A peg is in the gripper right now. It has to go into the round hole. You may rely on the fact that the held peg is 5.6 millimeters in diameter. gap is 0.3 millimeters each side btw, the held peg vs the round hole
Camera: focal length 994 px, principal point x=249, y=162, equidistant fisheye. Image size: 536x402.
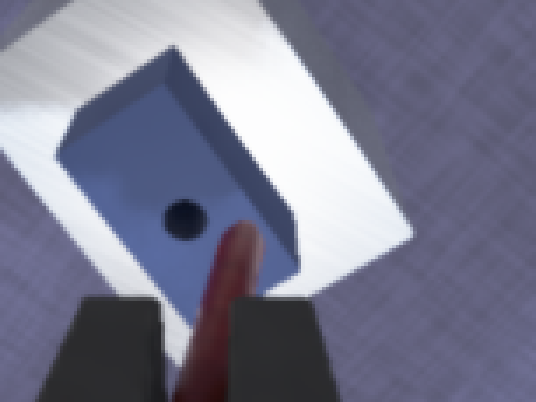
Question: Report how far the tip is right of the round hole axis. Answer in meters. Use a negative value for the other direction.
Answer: 0.008
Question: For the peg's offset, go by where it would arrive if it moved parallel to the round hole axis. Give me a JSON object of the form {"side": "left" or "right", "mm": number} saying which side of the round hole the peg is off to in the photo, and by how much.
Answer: {"side": "right", "mm": 8}
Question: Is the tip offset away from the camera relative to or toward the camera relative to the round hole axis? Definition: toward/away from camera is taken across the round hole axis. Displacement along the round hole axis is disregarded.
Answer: toward
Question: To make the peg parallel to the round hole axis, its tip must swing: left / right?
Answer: left
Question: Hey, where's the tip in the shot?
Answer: x=245, y=232
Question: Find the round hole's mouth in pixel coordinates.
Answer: x=185, y=220
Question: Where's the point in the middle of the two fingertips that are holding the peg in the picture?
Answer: x=198, y=388
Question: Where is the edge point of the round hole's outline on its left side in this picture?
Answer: x=162, y=218
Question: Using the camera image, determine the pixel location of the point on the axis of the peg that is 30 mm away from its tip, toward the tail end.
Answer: x=210, y=366
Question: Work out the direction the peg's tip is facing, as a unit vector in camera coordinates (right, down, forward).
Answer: [0.11, -0.38, 0.92]
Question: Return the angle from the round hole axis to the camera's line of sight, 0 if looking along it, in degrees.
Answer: 26 degrees
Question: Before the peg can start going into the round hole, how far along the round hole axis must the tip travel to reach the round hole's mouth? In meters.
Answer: 0.010 m
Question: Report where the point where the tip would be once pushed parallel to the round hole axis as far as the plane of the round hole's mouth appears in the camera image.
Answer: x=245, y=199
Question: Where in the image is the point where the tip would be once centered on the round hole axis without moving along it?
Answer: x=180, y=255
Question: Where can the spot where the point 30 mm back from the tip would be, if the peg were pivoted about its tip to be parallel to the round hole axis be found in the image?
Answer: x=244, y=368
